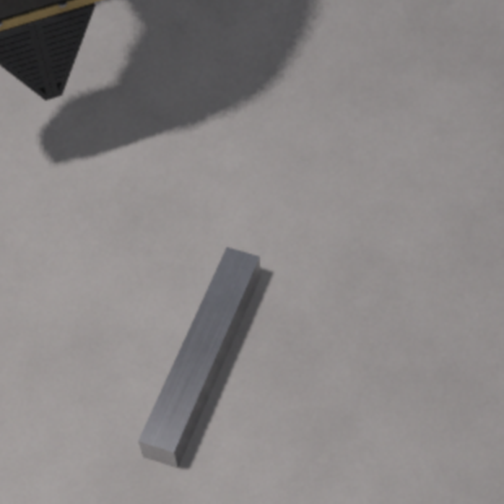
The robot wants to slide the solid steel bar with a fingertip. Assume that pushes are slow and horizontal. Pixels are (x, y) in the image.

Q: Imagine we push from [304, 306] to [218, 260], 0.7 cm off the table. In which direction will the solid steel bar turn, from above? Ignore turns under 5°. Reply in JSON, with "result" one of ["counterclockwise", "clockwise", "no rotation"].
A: {"result": "counterclockwise"}
